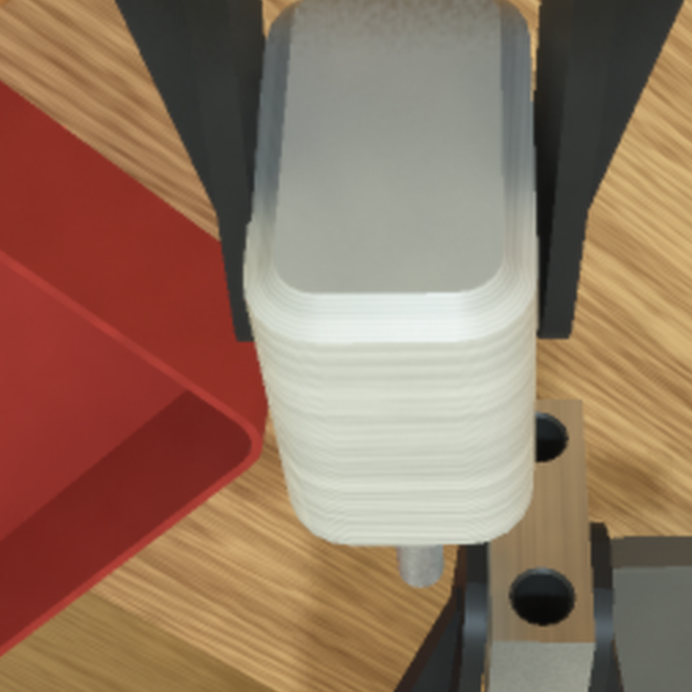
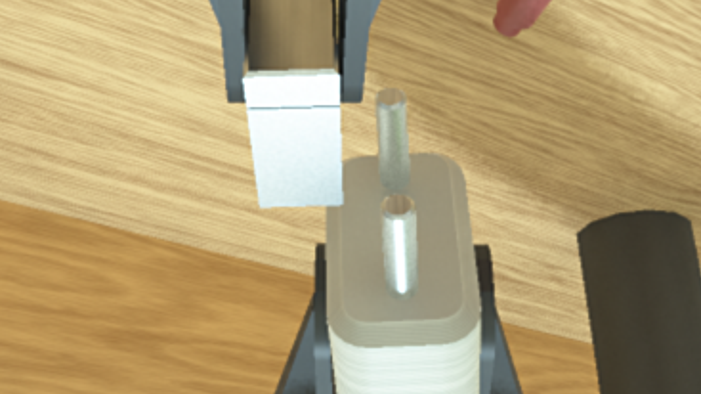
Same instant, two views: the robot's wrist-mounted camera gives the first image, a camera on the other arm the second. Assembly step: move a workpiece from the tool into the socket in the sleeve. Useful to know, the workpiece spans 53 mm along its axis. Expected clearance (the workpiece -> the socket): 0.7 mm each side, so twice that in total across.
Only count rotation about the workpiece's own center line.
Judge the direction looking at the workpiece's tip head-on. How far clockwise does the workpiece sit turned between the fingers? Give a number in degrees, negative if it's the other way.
-1.6

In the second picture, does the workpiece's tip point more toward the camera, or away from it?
toward

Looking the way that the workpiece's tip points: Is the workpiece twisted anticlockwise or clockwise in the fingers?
clockwise

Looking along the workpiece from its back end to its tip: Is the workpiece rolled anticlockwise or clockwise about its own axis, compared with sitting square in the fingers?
clockwise
